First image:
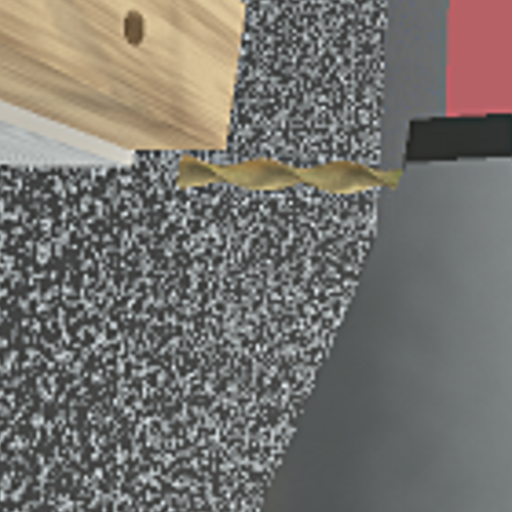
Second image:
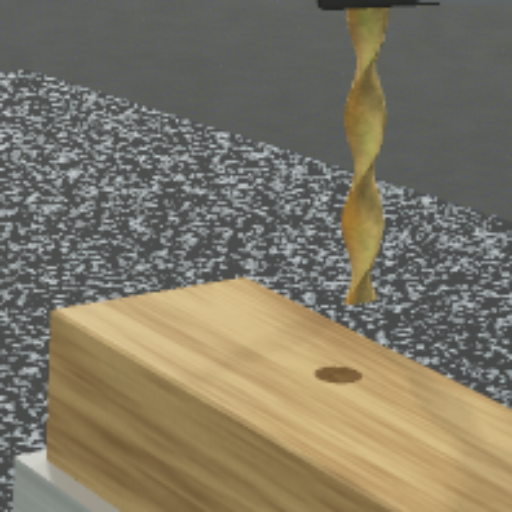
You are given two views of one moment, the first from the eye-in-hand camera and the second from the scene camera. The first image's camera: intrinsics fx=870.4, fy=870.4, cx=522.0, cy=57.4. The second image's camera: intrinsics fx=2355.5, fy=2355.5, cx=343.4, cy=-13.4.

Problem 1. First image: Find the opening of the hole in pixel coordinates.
(134,27)
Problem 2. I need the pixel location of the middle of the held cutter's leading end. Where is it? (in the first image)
(181,171)
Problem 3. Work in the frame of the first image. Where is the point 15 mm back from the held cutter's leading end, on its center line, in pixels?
(281,174)
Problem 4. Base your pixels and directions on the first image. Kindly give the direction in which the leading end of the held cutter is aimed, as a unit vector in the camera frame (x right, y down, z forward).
[-1.00, -0.02, 0.06]
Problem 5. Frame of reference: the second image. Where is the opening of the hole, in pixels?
(337,374)
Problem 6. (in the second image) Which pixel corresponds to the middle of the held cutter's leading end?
(360,300)
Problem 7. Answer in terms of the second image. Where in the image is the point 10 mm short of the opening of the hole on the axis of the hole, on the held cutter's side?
(343,281)
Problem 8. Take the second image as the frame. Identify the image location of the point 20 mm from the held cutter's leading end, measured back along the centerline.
(364,125)
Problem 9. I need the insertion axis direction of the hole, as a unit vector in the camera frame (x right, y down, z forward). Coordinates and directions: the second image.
[-0.05, 0.98, 0.19]
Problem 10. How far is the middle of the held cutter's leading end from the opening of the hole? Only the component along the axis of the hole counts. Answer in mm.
0.2 mm
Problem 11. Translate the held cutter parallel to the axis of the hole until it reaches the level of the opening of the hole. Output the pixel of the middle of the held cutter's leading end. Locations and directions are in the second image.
(360,302)
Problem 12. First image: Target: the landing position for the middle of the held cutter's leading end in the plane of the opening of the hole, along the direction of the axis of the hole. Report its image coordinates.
(179,171)
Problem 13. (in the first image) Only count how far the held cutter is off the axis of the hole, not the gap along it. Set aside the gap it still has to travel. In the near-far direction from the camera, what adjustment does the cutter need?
Move it nearer the camera.
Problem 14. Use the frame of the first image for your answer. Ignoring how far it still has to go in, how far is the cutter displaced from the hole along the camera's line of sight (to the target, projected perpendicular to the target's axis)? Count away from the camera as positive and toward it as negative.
+13.0 mm
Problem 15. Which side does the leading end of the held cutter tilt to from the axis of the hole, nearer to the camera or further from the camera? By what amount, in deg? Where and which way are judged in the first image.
3.2° nearer
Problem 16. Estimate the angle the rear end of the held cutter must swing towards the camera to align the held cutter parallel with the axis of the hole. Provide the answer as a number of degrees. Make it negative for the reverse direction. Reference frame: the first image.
3.2
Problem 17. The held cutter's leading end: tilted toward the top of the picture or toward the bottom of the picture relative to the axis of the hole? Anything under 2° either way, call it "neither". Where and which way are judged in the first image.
neither
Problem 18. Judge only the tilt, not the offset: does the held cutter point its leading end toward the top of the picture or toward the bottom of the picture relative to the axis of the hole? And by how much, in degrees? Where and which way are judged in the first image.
1.3° up
